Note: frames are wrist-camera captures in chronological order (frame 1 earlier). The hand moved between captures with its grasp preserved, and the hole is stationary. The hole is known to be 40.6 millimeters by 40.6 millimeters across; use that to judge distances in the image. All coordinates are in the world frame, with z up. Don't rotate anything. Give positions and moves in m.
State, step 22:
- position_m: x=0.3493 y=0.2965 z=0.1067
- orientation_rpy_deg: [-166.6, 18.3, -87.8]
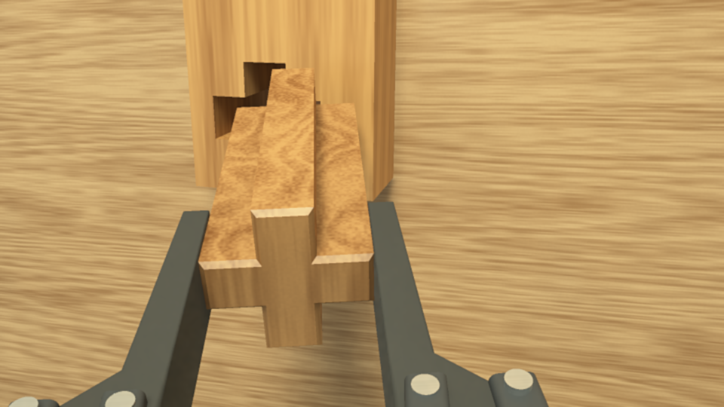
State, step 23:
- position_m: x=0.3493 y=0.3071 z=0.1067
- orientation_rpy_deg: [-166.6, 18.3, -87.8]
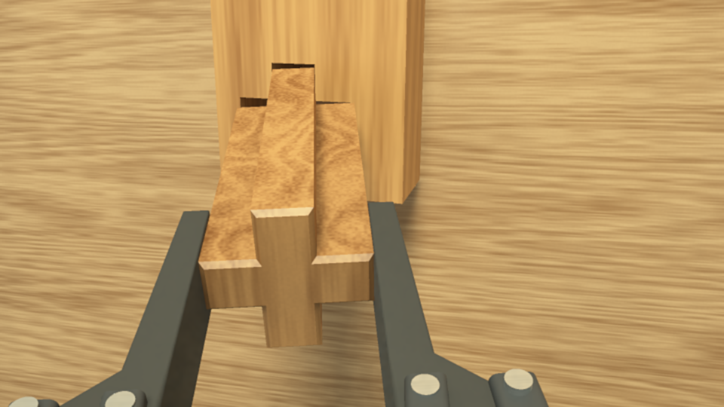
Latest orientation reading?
[-166.6, 18.3, -87.8]
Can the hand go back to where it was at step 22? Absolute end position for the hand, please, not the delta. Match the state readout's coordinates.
x=0.3493 y=0.2965 z=0.1067
